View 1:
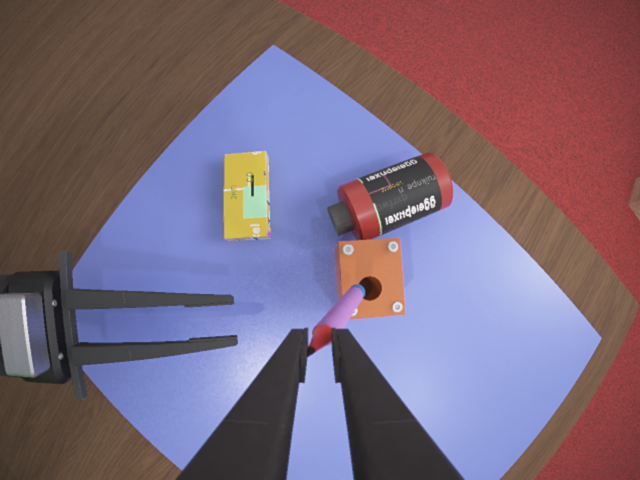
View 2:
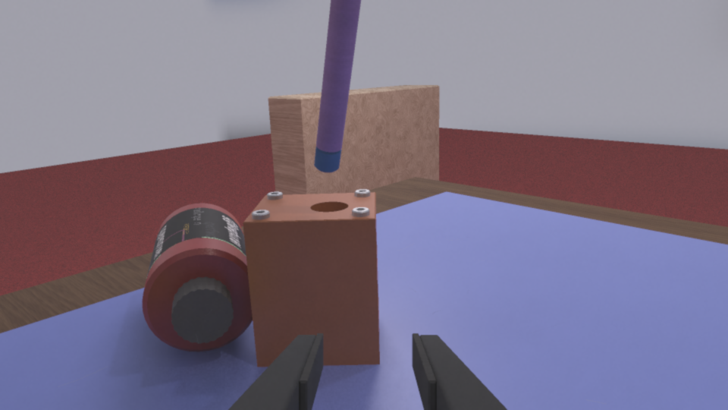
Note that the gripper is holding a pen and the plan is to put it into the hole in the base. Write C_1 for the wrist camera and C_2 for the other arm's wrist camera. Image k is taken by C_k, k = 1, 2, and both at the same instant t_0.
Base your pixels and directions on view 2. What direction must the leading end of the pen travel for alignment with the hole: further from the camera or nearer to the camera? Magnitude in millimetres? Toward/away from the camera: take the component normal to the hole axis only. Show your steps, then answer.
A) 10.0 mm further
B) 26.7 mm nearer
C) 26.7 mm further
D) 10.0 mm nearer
Leading end at (326, 167), hole at (329, 206)
Gap along the axis ≈ 17.5 mm
Pushed straight in, it lands at (328, 213)
Its miss has a component of 7.1 px nearer to the camera
Scale that way ≈ 0.71 px/mm
Offset = 7.1 / 0.71 = 10.0 mm
Answer: A

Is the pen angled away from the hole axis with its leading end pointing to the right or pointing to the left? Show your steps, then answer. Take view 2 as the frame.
Leading end at (326, 167)
50 mm back along its center line: (342, 29)
If it were straight, that would be at (318, 24)
The difference has a component of 22.6 px to the right
At about 3.05 px/mm, that's 22.6 / 3.05 = 7.4 mm
Its tail end leans asin(7.4 / 50) = 9° that way, so its leading end points to the left
Answer: Left

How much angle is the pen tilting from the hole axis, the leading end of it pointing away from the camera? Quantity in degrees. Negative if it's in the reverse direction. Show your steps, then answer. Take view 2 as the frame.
If it were straight, the pen would be seen about 79° from end-on
It's seen about 61° from end-on
Its tail end leans 79 - 61 = 18° nearer to the camera, so its leading end points further from the camera
Answer: 18

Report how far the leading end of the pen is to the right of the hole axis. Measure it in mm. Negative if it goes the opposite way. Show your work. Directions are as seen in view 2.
Leading end at (326, 167), hole at (329, 206)
Gap along the axis ≈ 17.5 mm
Pushed straight in, it lands at (328, 213)
Its miss has a component of 0.9 px to the left
Scale that way ≈ 2.6 px/mm
Offset = 0.9 / 2.6 = 0.3 mm
Answer: -0.3
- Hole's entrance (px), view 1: (369, 288)
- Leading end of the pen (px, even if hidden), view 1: (357, 291)
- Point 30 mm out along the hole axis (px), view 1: (378, 289)
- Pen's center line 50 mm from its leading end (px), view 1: (336, 319)
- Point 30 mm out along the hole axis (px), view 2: (325, 130)
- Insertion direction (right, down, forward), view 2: [0.03, 0.96, 0.26]
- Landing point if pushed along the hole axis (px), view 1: (354, 290)
